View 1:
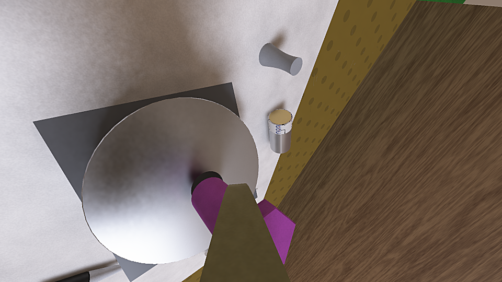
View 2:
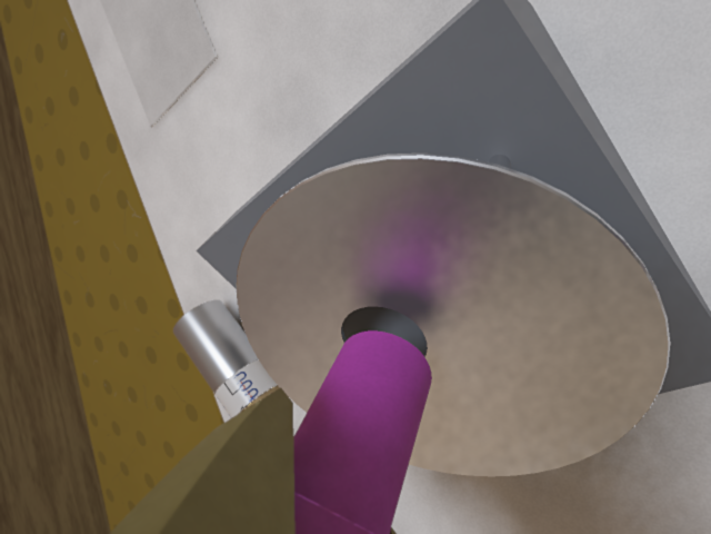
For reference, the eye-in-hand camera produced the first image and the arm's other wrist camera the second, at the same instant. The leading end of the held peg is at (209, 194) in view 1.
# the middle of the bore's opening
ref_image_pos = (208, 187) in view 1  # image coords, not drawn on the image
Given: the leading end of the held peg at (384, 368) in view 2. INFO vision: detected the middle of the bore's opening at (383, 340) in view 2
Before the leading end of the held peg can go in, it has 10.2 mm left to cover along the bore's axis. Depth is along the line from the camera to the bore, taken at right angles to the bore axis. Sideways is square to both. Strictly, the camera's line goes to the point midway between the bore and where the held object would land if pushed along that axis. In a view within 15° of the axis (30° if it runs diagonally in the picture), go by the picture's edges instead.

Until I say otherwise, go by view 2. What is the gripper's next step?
Tilt the held peg's tail end 2.8° to the right and 3.4° away from the viewer, pivoting on its tip. Move the held peg 2.6 mm to the left and 1.9 mm away from the viewer. Then slide it straight in.
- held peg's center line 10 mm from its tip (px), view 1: (216, 202)
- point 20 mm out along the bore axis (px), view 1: (221, 199)
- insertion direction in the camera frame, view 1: [-0.59, -0.14, 0.79]
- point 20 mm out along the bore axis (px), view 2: (361, 402)
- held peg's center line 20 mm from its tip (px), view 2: (357, 436)
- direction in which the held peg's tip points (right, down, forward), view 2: [0.33, -0.51, 0.79]
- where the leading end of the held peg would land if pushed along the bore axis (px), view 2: (394, 339)
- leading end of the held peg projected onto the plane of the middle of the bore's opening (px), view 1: (203, 188)
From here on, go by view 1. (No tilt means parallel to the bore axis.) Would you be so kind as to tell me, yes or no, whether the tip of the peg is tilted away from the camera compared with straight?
No
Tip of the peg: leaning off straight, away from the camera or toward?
Toward
